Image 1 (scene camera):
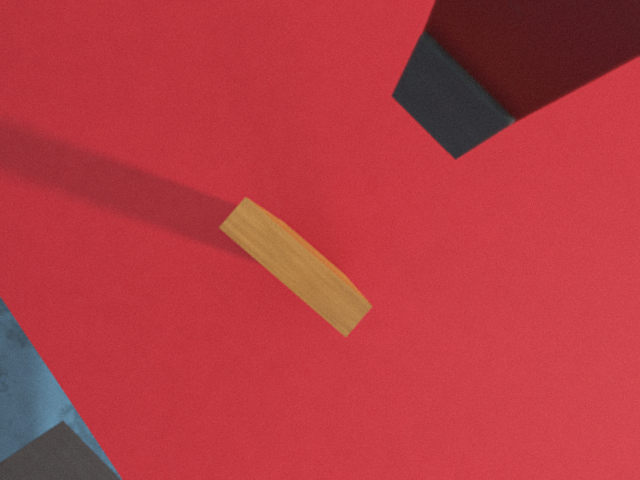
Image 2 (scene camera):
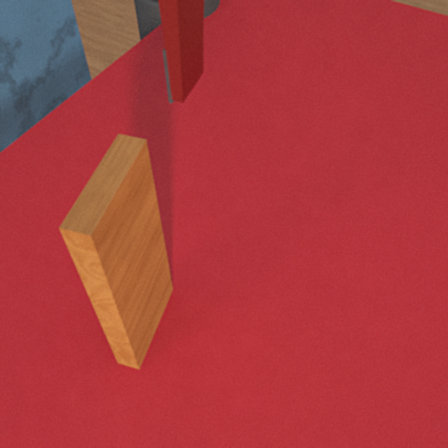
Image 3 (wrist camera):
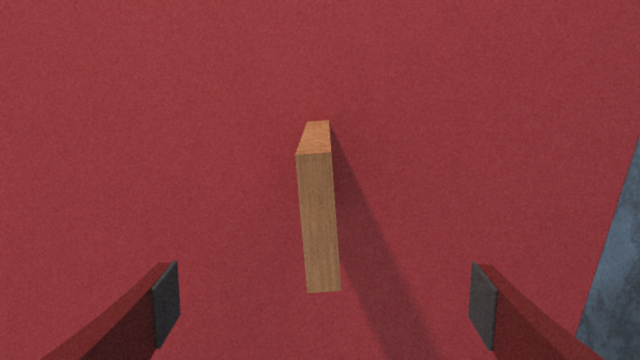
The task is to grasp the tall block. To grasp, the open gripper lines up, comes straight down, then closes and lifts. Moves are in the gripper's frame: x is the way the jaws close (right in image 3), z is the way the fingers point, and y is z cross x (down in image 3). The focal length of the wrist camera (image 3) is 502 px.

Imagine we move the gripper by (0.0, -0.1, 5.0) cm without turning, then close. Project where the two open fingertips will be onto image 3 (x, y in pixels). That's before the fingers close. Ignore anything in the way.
(218, 228) and (432, 229)

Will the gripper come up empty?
Yes.

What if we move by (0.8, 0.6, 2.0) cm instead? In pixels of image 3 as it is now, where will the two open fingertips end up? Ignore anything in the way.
(224, 277) and (476, 278)

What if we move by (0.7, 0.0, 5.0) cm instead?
(235, 231) and (449, 232)

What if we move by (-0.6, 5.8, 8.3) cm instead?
(225, 328) and (397, 330)

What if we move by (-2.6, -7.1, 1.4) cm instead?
(85, 22) and (377, 22)

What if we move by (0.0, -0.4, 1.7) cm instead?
(194, 252) and (454, 253)

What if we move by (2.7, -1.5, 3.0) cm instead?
(287, 205) and (531, 206)

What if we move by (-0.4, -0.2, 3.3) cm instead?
(195, 241) and (429, 243)
